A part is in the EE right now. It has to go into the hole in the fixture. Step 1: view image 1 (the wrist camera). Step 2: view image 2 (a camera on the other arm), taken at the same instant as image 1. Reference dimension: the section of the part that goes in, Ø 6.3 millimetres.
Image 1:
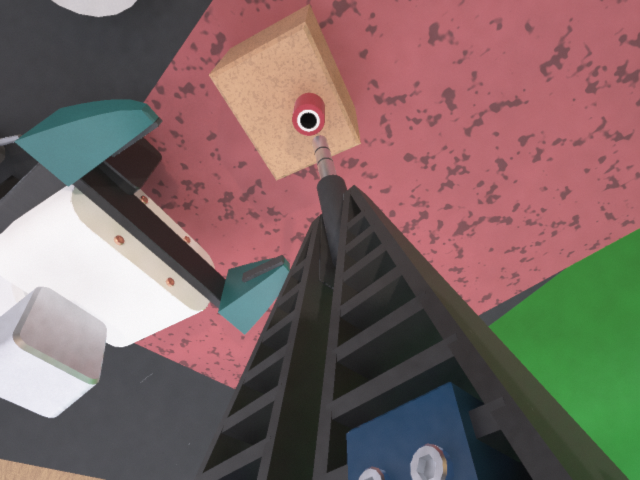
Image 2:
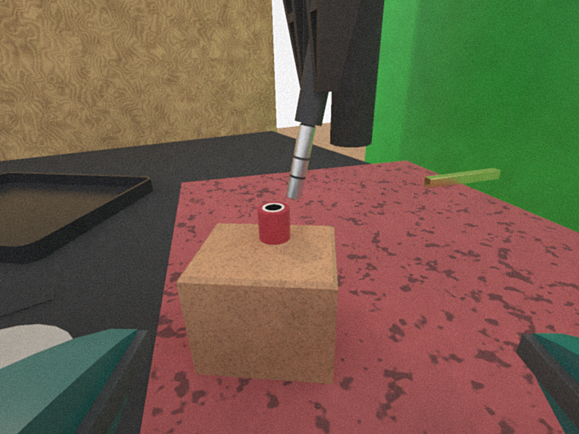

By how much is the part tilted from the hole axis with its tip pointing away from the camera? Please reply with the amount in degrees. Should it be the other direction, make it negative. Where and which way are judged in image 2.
-3
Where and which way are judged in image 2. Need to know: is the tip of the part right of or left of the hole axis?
right
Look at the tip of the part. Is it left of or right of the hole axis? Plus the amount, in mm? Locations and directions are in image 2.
8.3 mm right
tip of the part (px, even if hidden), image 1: (319,140)
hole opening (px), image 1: (308,120)
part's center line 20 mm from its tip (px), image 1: (326,169)
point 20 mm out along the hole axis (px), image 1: (306,141)
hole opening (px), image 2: (273,207)
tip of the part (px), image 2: (293,198)
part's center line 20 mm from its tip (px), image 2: (302,149)
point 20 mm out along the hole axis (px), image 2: (271,159)
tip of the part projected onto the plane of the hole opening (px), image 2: (293,206)
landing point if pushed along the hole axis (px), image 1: (319,136)
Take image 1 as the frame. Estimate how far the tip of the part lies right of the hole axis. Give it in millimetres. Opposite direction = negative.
5.0
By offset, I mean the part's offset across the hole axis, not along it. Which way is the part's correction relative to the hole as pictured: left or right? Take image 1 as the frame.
Left
